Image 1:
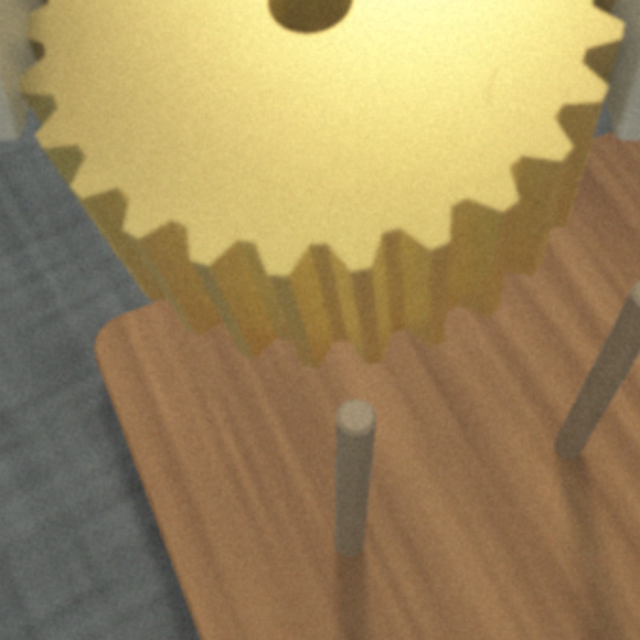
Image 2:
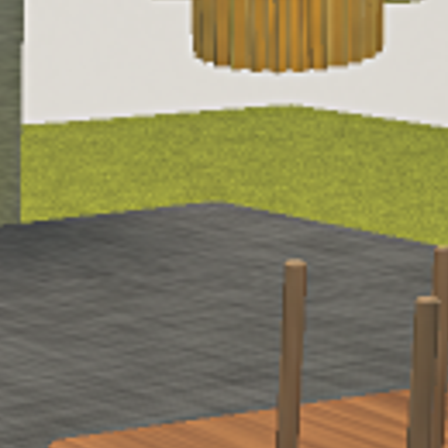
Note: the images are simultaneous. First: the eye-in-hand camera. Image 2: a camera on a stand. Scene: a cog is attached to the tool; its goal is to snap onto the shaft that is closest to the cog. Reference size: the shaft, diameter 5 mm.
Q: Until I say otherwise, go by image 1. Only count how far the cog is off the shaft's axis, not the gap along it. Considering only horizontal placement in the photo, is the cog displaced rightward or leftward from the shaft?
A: It's displaced leftward.

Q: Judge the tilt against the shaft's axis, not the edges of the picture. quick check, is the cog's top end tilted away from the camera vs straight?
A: no

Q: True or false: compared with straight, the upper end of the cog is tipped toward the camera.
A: True

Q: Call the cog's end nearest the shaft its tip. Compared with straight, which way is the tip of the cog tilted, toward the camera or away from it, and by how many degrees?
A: Away from the camera, 9°

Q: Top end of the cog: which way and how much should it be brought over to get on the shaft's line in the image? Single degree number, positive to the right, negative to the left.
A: 5°

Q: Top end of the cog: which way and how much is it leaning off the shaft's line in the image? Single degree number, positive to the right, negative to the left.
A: -5°

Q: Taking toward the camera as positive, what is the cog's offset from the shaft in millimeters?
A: -4.3 mm

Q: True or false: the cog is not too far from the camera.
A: False

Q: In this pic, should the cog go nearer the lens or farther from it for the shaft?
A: Nearer
